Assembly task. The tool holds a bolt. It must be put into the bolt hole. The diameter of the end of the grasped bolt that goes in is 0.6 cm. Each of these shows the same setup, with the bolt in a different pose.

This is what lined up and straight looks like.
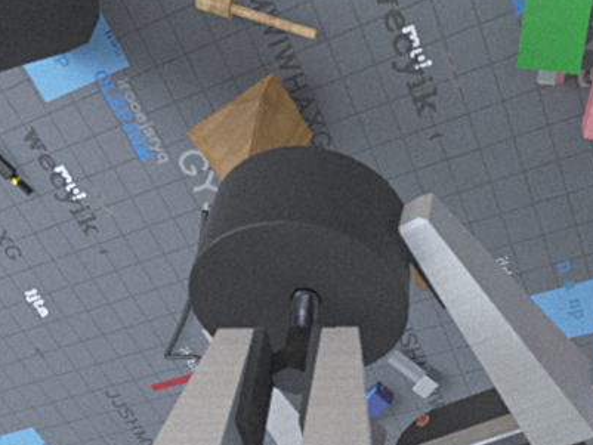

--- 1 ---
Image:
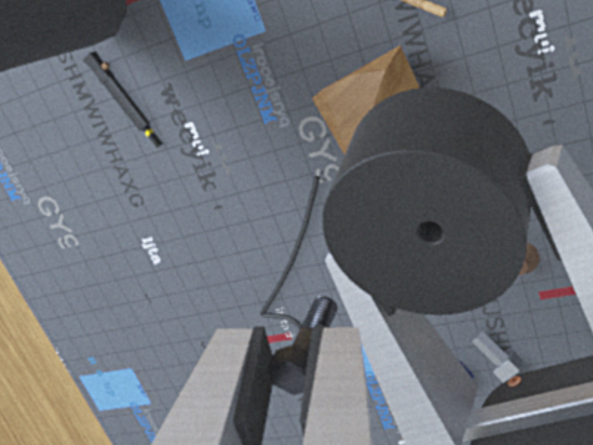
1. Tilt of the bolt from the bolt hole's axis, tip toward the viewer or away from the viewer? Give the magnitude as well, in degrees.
2° away
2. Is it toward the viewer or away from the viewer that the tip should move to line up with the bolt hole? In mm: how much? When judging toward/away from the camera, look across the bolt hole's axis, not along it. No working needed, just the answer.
11.5 mm toward
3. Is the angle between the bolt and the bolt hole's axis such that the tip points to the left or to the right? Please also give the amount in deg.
4° right

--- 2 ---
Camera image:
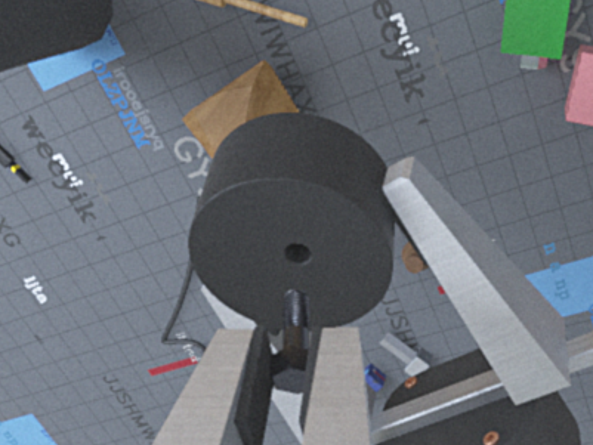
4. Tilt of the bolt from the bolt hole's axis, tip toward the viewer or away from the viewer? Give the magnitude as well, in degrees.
1° toward
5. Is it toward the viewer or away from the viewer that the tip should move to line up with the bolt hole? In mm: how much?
3.3 mm away
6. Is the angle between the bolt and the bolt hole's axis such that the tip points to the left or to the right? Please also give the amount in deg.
5° left

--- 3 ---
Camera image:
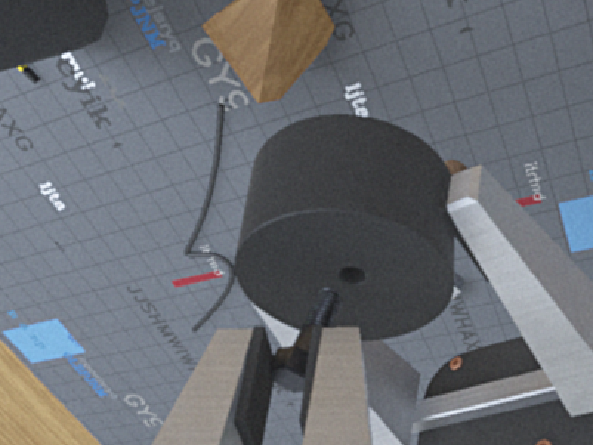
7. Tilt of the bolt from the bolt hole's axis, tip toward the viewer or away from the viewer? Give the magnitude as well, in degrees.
2° away
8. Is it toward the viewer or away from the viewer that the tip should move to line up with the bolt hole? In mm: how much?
2.2 mm toward
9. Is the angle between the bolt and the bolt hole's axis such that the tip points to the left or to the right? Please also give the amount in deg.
16° right

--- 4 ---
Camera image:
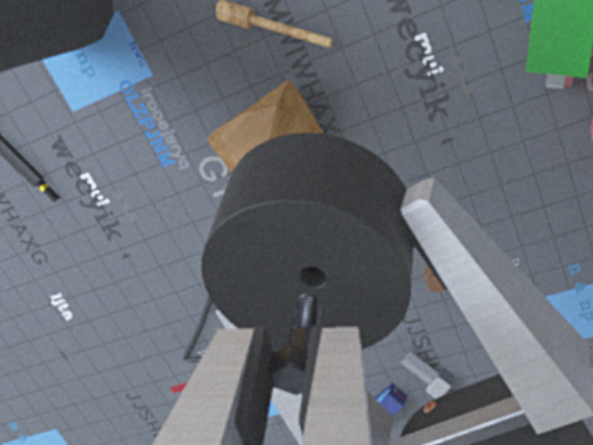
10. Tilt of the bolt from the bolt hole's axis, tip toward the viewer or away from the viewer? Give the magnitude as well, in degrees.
1° away
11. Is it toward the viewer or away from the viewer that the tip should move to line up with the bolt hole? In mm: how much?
1.4 mm away
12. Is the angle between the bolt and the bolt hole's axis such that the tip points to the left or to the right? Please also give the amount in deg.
2° right

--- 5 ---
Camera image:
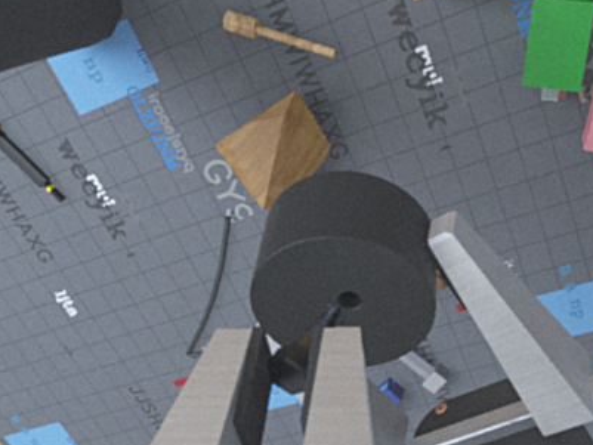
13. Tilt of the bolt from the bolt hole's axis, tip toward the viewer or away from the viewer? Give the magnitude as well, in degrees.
7° away
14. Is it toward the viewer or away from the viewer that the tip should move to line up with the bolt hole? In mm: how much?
17.3 mm away
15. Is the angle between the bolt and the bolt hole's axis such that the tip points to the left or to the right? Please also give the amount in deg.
19° right

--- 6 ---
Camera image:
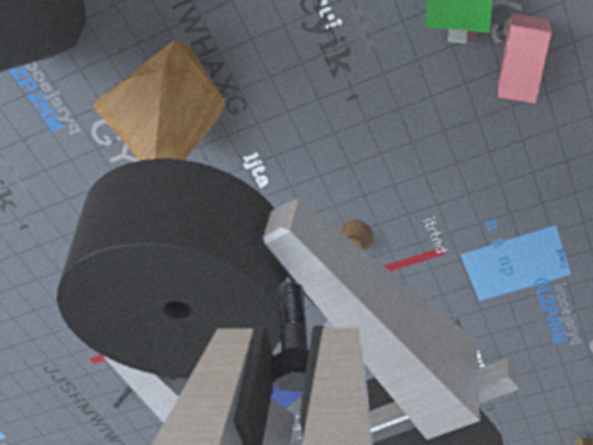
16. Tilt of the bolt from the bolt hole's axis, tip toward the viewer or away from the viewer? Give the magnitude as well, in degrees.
5° toward
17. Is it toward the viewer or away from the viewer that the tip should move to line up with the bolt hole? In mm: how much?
16.7 mm away
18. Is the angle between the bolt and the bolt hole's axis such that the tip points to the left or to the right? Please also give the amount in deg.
6° left

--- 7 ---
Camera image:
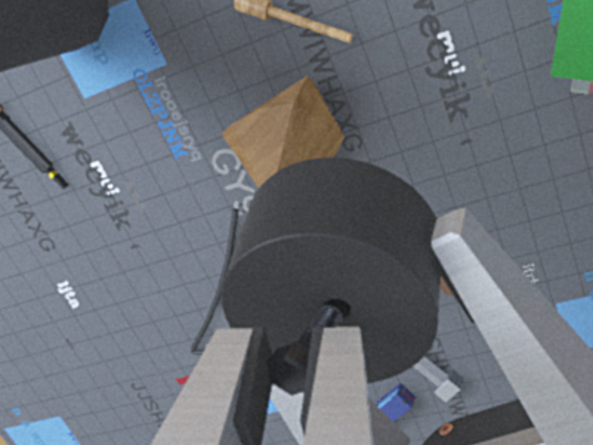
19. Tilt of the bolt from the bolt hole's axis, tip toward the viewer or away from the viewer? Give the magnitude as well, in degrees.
10° away
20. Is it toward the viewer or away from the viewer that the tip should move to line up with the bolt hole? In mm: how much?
1.4 mm toward
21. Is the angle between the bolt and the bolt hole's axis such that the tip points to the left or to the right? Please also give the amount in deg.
15° right
